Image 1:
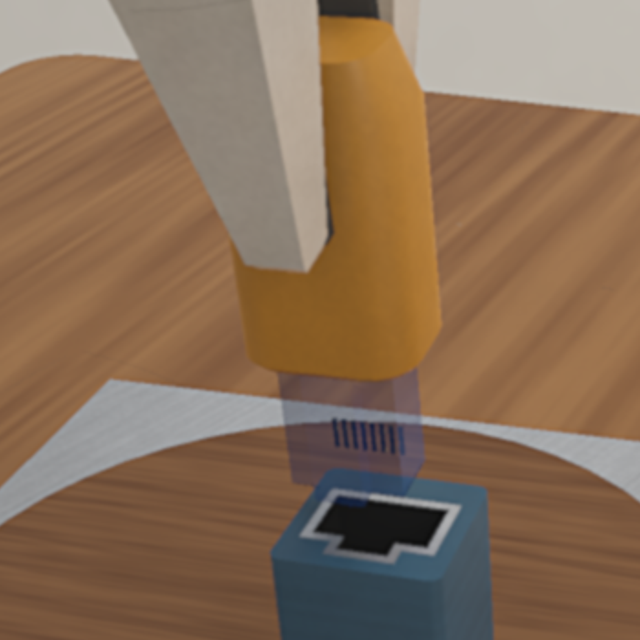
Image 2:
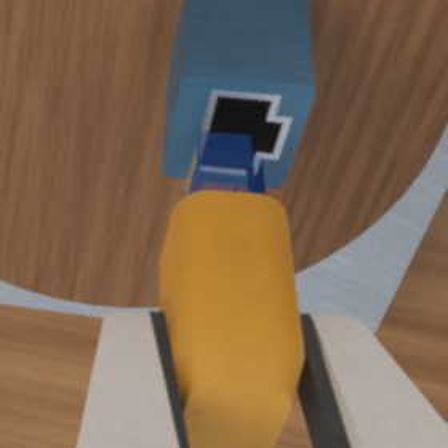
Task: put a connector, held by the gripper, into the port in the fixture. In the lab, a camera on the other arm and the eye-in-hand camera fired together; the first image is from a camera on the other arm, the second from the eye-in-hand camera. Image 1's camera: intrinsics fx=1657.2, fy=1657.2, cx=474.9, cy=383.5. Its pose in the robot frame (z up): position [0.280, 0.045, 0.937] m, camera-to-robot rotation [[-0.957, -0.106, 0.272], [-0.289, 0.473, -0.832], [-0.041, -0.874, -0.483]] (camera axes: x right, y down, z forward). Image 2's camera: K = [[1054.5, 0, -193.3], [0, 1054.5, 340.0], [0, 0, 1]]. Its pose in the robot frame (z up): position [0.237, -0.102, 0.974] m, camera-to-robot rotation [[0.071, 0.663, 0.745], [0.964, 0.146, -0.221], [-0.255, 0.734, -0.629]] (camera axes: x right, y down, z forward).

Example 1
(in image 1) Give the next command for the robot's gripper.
Tilt the connector's tail end 3 degrees away from the camera, pivoting on its tip. Move the connector 1.8 mm right and 2.8 mm toward the camera. Then push it straight in.
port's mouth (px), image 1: [381, 521]
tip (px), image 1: [359, 473]
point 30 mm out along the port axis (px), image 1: [358, 242]
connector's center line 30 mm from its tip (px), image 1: [328, 197]
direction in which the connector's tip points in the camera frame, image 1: [0.06, 0.85, 0.53]
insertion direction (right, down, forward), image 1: [0.04, 0.87, 0.48]
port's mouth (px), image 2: [234, 134]
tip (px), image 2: [215, 166]
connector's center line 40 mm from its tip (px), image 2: [229, 388]
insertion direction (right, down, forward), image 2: [0.26, -0.73, 0.63]
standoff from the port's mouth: 4.0 mm
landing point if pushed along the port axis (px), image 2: [215, 148]
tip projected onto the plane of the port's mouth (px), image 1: [362, 507]
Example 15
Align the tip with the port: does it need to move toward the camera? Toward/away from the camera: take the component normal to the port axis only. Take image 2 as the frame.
yes
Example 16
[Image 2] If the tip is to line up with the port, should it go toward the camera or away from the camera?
toward
